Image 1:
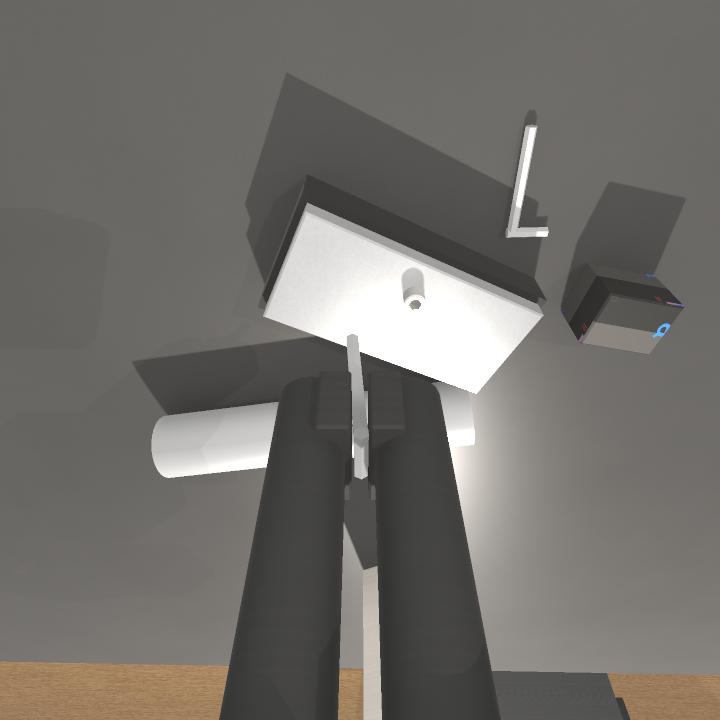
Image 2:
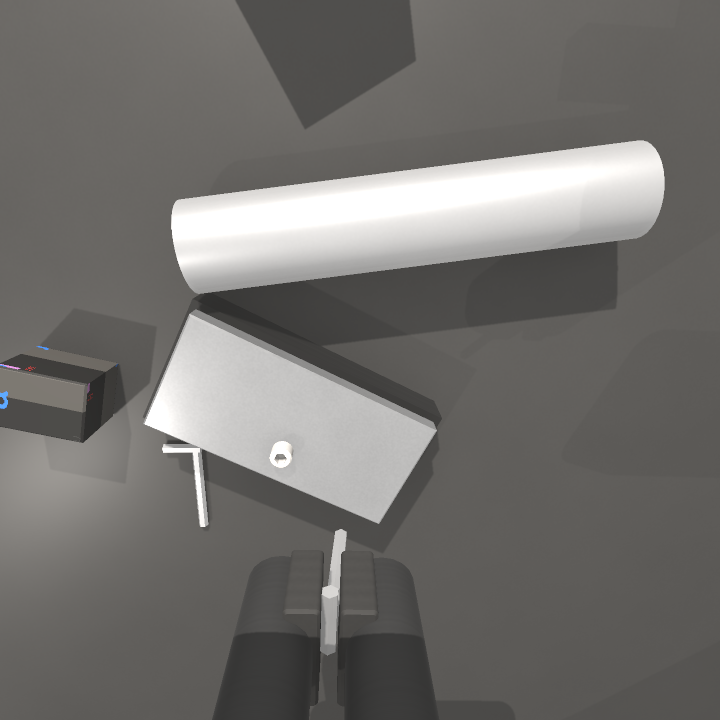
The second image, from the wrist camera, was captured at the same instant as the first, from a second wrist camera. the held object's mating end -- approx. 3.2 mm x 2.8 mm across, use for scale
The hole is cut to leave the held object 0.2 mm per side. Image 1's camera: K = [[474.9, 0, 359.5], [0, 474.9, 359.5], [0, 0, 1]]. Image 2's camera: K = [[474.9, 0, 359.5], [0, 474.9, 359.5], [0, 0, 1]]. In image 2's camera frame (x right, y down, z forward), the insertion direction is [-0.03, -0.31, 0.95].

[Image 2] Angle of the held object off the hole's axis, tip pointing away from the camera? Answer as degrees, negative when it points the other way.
1.2
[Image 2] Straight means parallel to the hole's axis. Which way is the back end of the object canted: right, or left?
It's canted left.
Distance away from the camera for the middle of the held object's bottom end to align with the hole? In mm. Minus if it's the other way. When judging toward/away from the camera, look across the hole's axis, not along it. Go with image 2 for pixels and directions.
-5
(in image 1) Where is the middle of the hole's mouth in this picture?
x=415, y=304
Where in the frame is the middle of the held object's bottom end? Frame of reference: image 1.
x=352, y=338
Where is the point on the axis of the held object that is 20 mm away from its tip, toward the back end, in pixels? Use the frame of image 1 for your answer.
x=357, y=398
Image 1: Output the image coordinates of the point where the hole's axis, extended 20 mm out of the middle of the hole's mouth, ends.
x=422, y=347
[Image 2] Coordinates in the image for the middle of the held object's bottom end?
x=340, y=534
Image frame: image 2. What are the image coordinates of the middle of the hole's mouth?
x=280, y=459
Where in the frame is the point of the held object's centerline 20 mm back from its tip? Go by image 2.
x=333, y=596
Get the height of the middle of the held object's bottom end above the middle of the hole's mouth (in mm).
24
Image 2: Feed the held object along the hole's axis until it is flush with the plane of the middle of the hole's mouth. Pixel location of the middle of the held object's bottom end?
x=341, y=479
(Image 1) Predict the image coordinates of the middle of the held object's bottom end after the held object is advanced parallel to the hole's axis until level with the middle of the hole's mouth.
x=353, y=285
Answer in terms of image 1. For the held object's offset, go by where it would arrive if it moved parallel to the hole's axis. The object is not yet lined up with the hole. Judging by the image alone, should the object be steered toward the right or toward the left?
Toward the right
